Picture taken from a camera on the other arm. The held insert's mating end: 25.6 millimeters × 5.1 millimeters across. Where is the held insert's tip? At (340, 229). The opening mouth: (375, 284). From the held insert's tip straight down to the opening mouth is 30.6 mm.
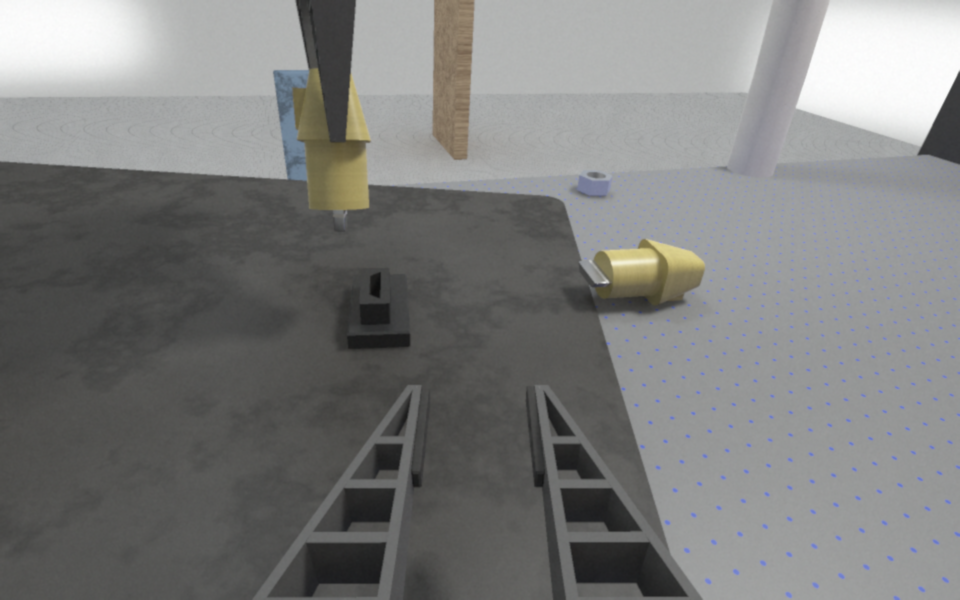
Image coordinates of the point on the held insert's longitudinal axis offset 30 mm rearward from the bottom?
(336, 162)
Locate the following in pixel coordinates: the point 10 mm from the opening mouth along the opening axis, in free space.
(374, 267)
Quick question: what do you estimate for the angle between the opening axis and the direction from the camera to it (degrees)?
59°
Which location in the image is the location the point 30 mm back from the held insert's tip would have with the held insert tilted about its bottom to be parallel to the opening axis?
(335, 166)
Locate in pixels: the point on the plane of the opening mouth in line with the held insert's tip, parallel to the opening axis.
(345, 285)
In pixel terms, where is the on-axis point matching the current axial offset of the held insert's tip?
(372, 228)
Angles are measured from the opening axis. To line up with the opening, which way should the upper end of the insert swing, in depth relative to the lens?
Toward the lens
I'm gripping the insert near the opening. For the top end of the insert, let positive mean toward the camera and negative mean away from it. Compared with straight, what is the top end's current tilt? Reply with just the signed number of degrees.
-19
